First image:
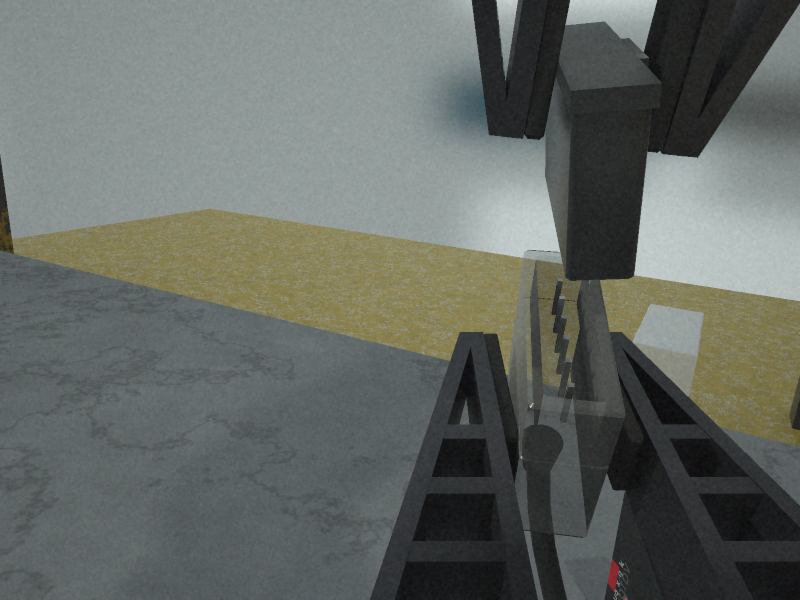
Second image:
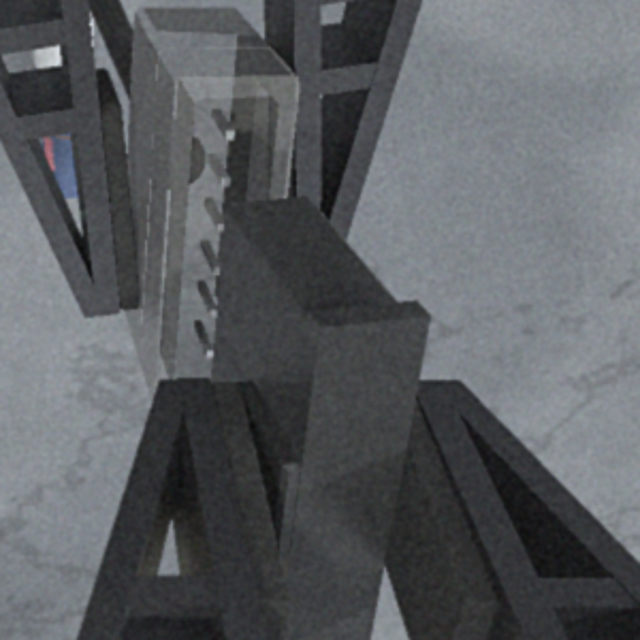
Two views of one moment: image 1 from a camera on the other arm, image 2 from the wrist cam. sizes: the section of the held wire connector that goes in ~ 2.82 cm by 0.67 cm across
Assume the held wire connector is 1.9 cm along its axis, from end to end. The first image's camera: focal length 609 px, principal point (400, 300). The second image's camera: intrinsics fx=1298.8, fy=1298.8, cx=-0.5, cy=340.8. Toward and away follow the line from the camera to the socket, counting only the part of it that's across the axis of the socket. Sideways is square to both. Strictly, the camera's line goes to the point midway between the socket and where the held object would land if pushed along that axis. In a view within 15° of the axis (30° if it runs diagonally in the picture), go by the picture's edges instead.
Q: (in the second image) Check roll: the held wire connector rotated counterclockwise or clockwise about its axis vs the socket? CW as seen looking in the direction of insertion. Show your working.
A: Across its leading end, its midline runs from (210, 362) to (291, 353)
Matched to the socket, that would run from (211, 361) to (291, 354)
So it's rolled about 2° counterclockwise
Answer: Counterclockwise
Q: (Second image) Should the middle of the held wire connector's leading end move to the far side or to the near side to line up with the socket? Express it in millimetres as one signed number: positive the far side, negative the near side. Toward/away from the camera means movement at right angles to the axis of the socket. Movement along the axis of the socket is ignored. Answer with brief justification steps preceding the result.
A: The second image: leading end at (251, 358), socket at (223, 256)
The first image: leading end at (582, 219), socket at (567, 317)
Let g be the gap along the axis, d the offset away from the second image's camera, and s the offset to the right in the second image
s ≈ -1.5 mm
In the second image it looks 8.2 mm out along the axis: 0.46 g + 0.89 d + 0.01 s = 8.2
In the first image it looks 11.8 mm out along the axis: 0.79 g + 0.48 d - 0.38 s = 11.8
Solving: g = 12.5 mm, d = 2.7 mm
Answer: -2.7
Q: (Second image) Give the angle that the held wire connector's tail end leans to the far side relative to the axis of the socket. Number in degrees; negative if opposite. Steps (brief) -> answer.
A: Leading end at (251, 358)
10 mm back along its center line: (296, 430)
If it were straight, that would be at (282, 423)
The difference has a component of 13.0 px to the far side
At about 11.3 px/mm, that's 13.0 / 11.3 = 1.2 mm
Its tail end leans asin(1.2 / 10) = 7° that way, so its leading end points to the near side
Answer: 7
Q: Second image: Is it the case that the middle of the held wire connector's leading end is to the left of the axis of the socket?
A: Yes
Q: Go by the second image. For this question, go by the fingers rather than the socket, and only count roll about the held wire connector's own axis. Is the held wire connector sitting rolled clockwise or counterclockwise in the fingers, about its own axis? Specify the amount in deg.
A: Counterclockwise, 1°
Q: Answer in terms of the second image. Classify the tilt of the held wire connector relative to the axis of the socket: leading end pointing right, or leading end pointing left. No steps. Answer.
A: Left
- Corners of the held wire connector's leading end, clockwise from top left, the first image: (544, 176), (594, 173), (635, 280), (565, 282)
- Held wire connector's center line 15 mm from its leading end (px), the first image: (588, 91)
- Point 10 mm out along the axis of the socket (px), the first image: (580, 252)
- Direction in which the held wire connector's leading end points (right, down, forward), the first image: [0.11, 0.84, 0.54]
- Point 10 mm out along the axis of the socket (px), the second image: (248, 307)
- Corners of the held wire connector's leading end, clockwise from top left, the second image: (224, 202), (311, 193), (274, 491), (199, 501)
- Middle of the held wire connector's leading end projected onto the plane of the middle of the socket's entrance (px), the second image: (219, 289)
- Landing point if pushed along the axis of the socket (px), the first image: (565, 302)
